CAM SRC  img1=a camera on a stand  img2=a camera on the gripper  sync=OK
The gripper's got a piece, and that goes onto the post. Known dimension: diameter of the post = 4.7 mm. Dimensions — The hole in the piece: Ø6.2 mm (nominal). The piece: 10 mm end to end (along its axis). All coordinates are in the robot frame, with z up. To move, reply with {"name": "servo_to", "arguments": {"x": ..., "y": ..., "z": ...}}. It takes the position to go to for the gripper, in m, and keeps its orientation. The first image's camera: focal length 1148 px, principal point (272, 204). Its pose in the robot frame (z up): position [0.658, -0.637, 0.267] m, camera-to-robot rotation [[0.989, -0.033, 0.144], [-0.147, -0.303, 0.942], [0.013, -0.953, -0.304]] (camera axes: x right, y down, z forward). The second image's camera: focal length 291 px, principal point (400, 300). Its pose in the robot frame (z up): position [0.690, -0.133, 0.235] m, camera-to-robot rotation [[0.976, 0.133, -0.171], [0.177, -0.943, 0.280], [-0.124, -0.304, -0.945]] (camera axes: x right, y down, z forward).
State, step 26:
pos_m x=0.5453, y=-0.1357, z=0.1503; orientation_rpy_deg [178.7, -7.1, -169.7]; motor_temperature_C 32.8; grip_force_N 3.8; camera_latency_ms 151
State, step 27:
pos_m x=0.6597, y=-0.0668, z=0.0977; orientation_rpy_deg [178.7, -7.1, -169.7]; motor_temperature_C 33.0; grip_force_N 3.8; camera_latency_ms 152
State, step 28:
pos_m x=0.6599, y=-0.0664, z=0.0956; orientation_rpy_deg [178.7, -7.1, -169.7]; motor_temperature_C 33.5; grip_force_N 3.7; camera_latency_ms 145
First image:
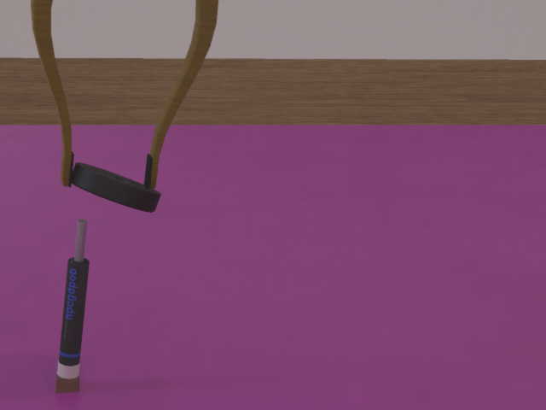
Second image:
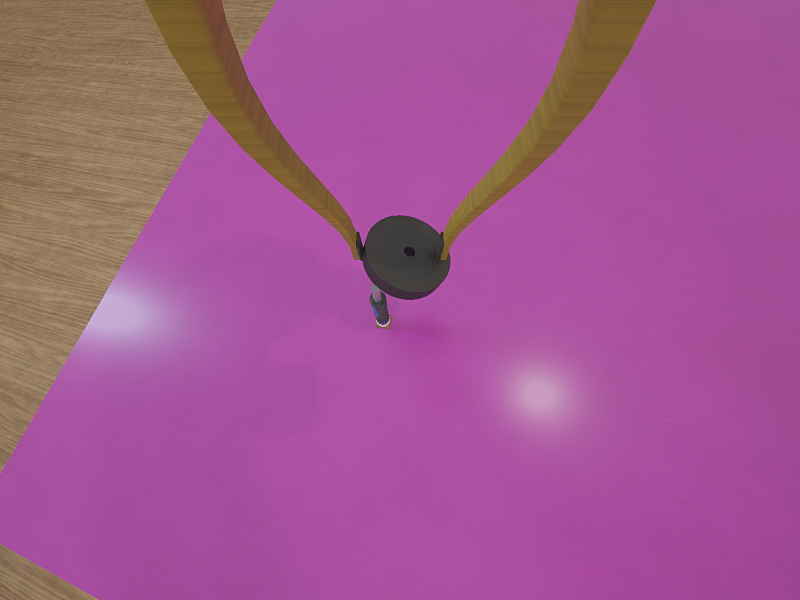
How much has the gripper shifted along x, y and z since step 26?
x=0.1146, y=0.0693, z=-0.0547
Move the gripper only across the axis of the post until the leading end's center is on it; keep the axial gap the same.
{"name": "servo_to", "arguments": {"x": 0.6461, "y": -0.0809, "z": 0.0973}}
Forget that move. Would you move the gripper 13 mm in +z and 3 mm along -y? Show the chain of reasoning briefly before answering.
Now at x=0.6599, y=-0.0664, z=0.0956
Move by x=0.0000, y=-0.0030, z=0.0130
x: 0.6599 + 0.0000 = 0.6599
y: -0.0664 - 0.0030 = -0.0694
z: 0.0956 + 0.0130 = 0.1086
Final answer: {"name": "servo_to", "arguments": {"x": 0.6599, "y": -0.0694, "z": 0.1086}}
